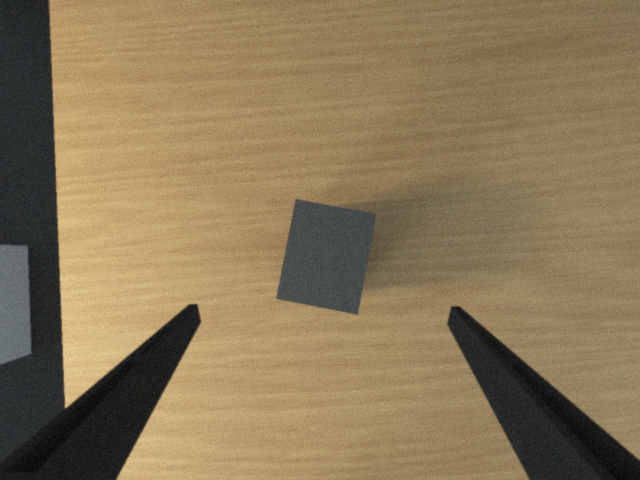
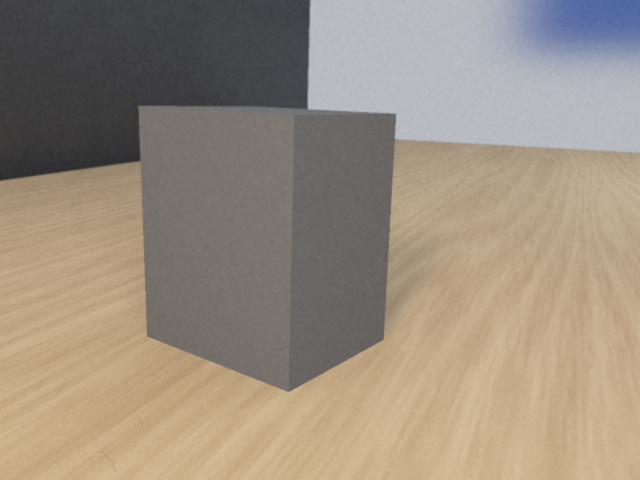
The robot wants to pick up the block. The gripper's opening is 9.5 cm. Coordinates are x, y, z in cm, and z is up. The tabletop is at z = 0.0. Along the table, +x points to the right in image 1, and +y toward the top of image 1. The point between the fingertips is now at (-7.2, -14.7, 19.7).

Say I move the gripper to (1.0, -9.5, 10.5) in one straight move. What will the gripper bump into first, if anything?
Nothing
